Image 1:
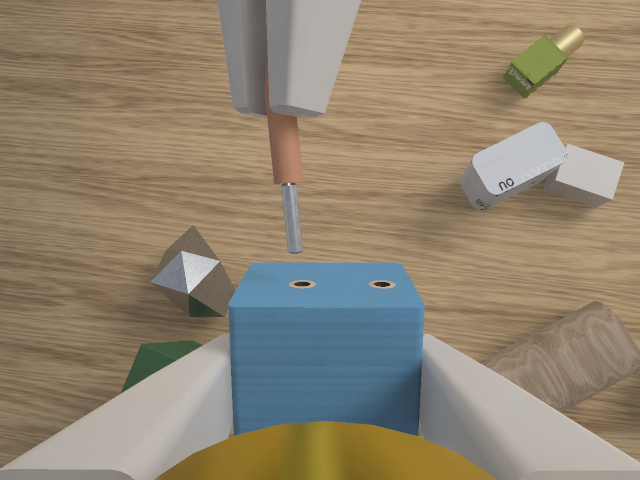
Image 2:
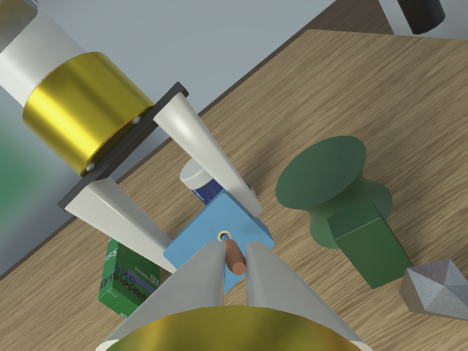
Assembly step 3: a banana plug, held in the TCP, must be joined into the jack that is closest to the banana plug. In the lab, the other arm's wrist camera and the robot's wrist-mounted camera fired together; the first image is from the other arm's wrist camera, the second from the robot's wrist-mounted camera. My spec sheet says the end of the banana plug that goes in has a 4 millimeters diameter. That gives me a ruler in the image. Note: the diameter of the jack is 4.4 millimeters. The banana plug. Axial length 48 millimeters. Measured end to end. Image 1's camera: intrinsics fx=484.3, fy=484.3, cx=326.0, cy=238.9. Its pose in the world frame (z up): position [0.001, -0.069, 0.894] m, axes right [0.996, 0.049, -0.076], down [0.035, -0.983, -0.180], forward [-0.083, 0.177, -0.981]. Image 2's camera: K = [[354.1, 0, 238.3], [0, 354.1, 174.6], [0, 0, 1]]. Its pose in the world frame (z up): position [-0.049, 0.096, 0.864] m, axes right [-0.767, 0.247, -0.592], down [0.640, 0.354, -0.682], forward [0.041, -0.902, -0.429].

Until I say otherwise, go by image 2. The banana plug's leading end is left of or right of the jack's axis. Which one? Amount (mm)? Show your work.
Tip at (225, 238), jack at (224, 237)
Gap along the axis ≈ 8.6 mm
Pushed straight in, it lands at (225, 234)
Its miss has a component of 1.3 px right
Scale that way ≈ 1.94 px/mm
Offset = 1.3 / 1.94 = 0.7 mm
Answer: Right, 0.7 mm
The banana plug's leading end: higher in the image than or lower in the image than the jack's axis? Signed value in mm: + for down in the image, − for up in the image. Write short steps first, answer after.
Tip at (225, 238), jack at (224, 237)
Gap along the axis ≈ 8.6 mm
Pushed straight in, it lands at (225, 234)
Its miss has a component of 2.9 px up in the image
Scale that way ≈ 1.92 px/mm
Offset = 2.9 / 1.92 = 1.5 mm
Answer: -1.5
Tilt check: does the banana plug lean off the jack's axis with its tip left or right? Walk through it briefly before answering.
Tip at (225, 238)
30 mm back along its center line: (232, 254)
If it were straight, that would be at (222, 255)
The difference has a component of 9.9 px right
At about 2.46 px/mm, that's 9.9 / 2.46 = 4.0 mm
Its back end leans asin(4.0 / 30) = 8° that way, so its tip points left
Answer: Left
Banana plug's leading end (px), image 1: (295, 253)
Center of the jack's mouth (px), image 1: (302, 284)
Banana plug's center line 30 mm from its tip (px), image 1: (283, 134)
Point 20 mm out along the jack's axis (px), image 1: (301, 208)
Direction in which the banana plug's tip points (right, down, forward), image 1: [0.09, 0.99, 0.12]
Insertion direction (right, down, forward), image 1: [0.00, 0.98, 0.22]
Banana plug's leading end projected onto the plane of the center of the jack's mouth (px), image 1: (296, 284)
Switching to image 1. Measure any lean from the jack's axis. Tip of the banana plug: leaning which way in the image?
Right
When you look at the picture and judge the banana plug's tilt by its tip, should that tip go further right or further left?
The tip should go further left.
